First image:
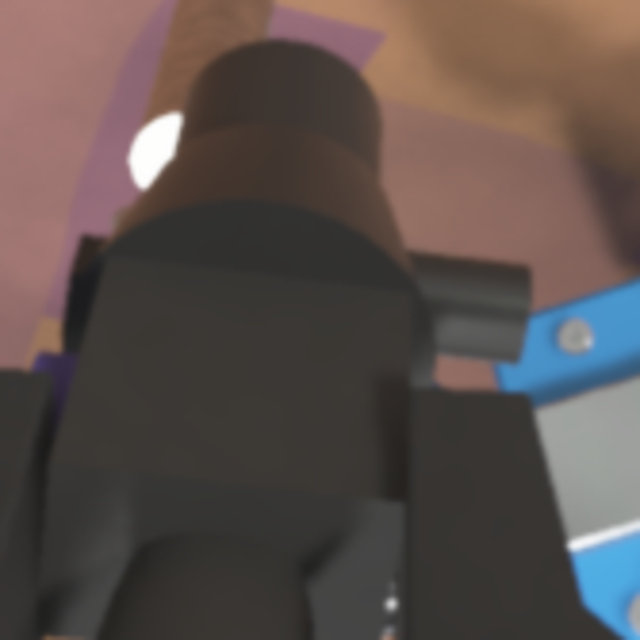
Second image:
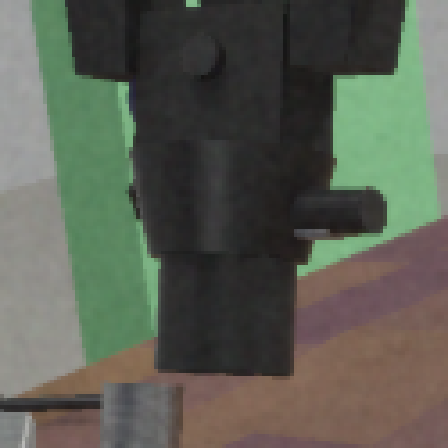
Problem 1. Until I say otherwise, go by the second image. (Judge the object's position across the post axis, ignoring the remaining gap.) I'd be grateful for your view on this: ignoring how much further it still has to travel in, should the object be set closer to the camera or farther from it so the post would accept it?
closer
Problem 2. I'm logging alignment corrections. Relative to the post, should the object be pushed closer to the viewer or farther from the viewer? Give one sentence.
It should be pushed closer to the viewer.
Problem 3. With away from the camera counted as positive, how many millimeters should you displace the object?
-1.3 mm
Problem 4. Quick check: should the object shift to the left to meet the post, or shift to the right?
It should shift to the left.
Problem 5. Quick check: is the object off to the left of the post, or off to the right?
It's off to the right.
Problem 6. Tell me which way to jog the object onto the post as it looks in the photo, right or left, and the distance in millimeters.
Left, 8.6 millimeters
